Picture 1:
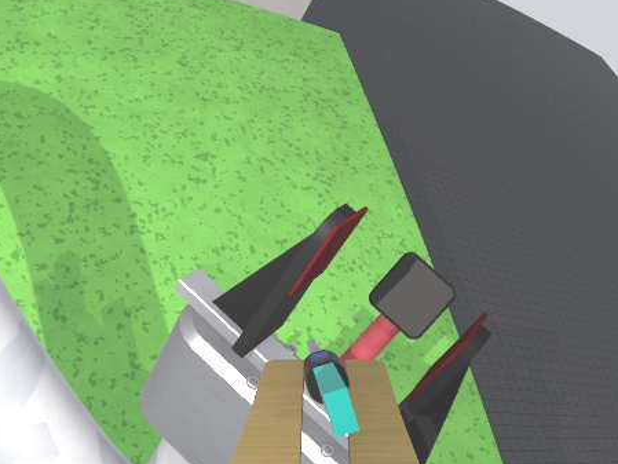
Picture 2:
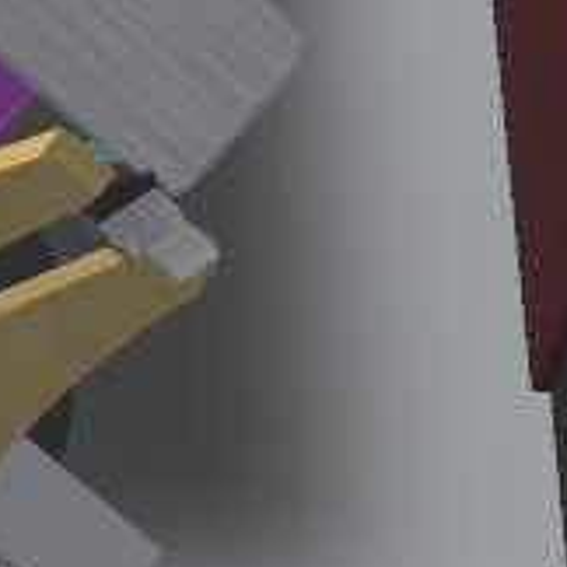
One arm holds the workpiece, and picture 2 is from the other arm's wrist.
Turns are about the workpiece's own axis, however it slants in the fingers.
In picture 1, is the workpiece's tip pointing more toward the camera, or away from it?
away
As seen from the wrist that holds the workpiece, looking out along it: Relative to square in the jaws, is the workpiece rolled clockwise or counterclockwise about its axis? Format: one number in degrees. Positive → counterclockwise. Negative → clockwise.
17
